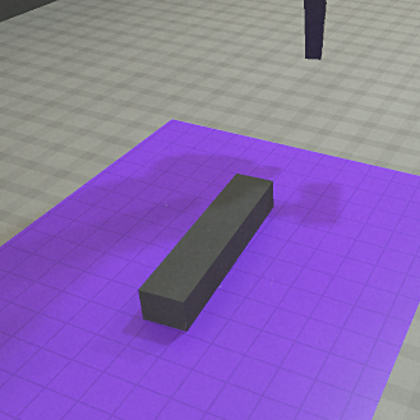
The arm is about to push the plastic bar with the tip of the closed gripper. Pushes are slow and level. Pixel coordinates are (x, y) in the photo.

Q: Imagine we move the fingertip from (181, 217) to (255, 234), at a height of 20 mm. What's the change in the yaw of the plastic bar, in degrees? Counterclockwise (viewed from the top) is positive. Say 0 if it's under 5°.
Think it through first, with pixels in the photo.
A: In the photo, it goes mostly right.
The center of mass is at (214, 243). Projected to the push's height, it's at (214, 236).
The push's line passes above the center of mass.
Pushing right, above the center of mass, turns it clockwise.
Answer: -36
